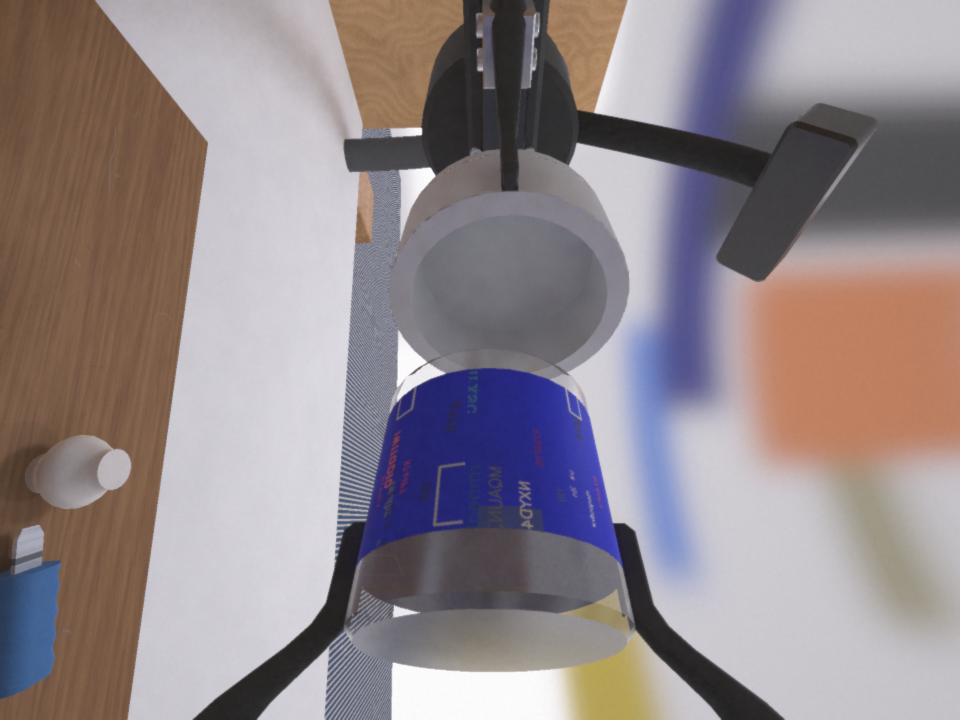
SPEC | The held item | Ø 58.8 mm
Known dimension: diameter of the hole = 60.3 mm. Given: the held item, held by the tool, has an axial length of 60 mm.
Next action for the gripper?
Move the held item 6.7 mm right and 22.2 mm towards the camera. Then slide it straight in.
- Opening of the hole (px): (508, 308)
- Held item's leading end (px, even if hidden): (488, 414)
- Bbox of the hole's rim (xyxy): [410, 216, 607, 374]
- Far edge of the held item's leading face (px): (491, 462)
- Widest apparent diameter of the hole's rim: 197 px
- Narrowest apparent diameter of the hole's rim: 159 px
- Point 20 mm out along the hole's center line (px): (510, 352)
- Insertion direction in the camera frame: [0.01, -0.70, 0.71]
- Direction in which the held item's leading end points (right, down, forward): [0.01, -0.70, 0.71]
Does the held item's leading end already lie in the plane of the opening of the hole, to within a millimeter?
No
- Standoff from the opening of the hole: 23.7 mm
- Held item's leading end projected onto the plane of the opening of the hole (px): (488, 359)
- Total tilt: 0°
